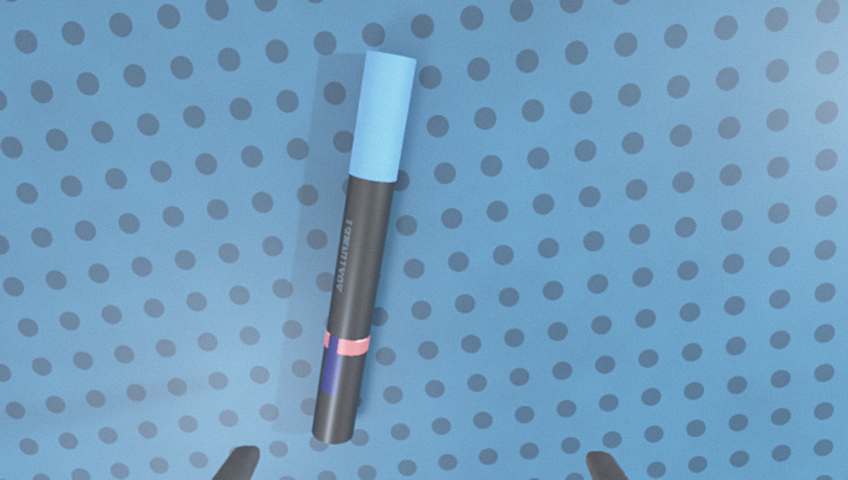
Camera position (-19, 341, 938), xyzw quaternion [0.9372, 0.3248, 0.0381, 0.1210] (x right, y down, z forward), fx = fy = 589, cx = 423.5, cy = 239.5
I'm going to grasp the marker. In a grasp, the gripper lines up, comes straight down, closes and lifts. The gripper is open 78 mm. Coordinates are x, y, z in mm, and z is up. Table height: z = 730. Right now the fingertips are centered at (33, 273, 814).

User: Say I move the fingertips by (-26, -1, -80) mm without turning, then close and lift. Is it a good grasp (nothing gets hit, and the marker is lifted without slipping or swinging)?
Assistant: Yes.

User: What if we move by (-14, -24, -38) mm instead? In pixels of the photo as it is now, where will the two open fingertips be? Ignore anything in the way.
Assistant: (211, 407) and (466, 411)

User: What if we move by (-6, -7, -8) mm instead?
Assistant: (233, 441) and (541, 446)

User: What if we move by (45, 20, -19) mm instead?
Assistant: (454, 451) and (738, 456)
